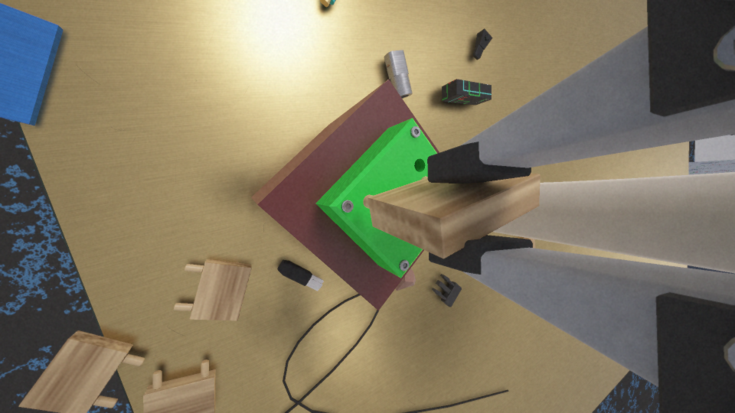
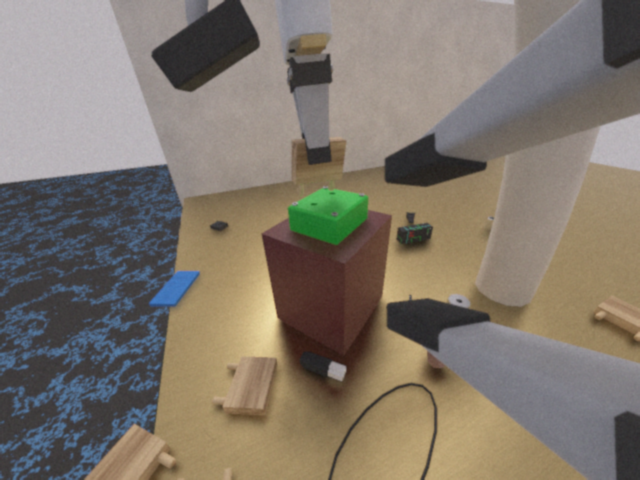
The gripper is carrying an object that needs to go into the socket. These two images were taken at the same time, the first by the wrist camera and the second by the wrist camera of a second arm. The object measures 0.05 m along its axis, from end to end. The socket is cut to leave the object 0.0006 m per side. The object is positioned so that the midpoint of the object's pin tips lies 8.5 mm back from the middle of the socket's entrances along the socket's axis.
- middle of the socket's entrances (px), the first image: [400, 187]
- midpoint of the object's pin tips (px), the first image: [397, 191]
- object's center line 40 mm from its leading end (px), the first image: [471, 206]
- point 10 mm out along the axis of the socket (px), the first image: [412, 187]
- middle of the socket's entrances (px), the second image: [323, 198]
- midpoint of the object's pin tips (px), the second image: [316, 191]
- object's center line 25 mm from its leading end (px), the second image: [317, 167]
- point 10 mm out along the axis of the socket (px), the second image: [323, 189]
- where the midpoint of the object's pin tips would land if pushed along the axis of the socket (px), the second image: [316, 199]
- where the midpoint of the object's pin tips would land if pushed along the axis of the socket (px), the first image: [388, 191]
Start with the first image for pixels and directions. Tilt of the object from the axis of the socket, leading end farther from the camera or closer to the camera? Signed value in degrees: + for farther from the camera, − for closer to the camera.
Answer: -5
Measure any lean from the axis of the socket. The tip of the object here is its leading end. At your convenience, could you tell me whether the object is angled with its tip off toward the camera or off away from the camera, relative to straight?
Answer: Toward
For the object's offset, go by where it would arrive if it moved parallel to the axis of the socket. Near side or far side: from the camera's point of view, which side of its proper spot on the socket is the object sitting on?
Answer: Near side
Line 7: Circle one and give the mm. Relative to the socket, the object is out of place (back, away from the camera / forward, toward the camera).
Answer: Forward, toward the camera, 7.3 mm
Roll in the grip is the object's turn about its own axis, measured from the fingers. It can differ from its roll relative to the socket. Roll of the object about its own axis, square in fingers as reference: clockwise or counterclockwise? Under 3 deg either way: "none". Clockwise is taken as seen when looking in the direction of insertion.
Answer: counterclockwise
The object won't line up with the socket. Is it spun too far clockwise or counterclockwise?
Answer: It's spun 30° too far clockwise.
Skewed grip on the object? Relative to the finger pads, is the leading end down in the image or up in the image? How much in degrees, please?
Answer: up, 11 deg
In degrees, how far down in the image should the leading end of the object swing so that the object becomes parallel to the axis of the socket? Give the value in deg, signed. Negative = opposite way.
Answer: 7
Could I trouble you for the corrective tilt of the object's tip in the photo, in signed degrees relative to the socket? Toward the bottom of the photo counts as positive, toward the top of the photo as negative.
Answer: +7°
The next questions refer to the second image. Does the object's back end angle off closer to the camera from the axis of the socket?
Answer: yes
